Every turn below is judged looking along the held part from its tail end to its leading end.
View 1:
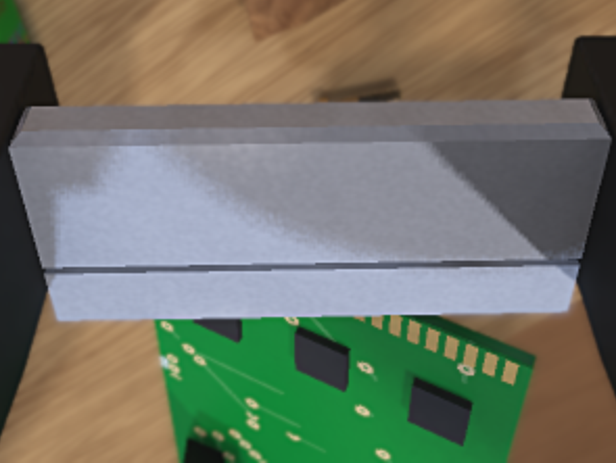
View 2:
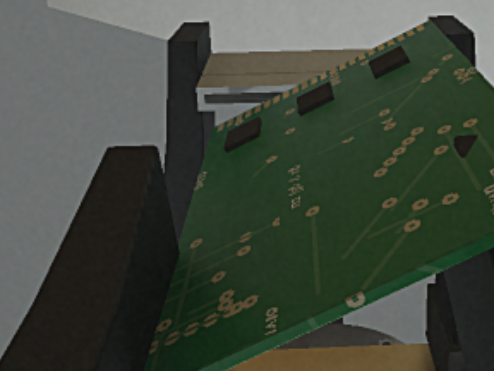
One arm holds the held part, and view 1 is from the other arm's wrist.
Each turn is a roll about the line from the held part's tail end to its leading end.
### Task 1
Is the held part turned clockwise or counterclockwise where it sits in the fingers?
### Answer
counterclockwise
